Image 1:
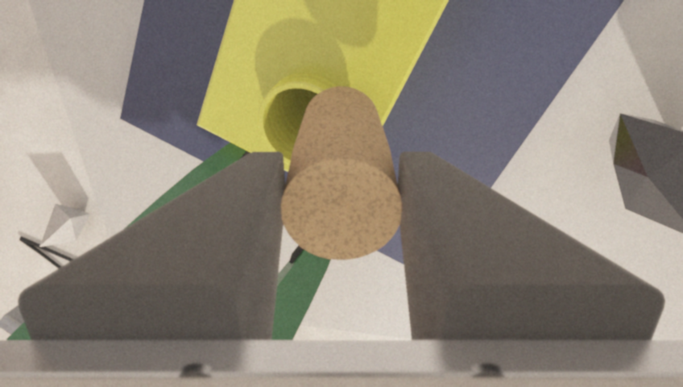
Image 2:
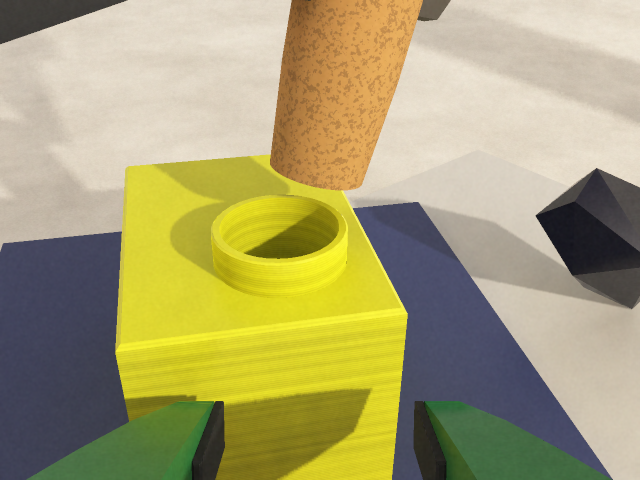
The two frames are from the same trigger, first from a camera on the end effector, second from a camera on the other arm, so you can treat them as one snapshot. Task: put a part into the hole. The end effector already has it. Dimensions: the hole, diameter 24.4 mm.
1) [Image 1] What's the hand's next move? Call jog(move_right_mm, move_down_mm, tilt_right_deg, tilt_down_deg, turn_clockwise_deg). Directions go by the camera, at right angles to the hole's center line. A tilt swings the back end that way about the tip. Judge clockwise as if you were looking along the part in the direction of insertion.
jog(-13.5, 6.2, -15, 0, 0)
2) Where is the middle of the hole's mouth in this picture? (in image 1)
[302, 127]
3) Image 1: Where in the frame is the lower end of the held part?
[341, 121]
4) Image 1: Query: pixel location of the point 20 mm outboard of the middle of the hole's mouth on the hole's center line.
[278, 159]
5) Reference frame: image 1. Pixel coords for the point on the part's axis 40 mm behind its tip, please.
[341, 200]
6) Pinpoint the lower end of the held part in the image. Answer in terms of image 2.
[316, 171]
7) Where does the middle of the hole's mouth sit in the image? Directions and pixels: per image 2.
[279, 225]
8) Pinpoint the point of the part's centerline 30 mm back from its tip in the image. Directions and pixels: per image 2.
[349, 30]
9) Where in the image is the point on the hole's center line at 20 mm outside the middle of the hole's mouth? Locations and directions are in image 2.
[276, 134]
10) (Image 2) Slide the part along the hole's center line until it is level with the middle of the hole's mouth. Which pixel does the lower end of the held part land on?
[316, 196]
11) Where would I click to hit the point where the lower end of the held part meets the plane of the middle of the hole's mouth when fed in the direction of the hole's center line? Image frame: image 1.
[346, 113]
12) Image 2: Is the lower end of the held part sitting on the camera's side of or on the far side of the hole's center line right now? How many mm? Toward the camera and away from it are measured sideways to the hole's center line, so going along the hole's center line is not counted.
far side, 12.6 mm
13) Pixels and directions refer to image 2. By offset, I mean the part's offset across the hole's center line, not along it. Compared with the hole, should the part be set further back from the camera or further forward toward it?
Further forward
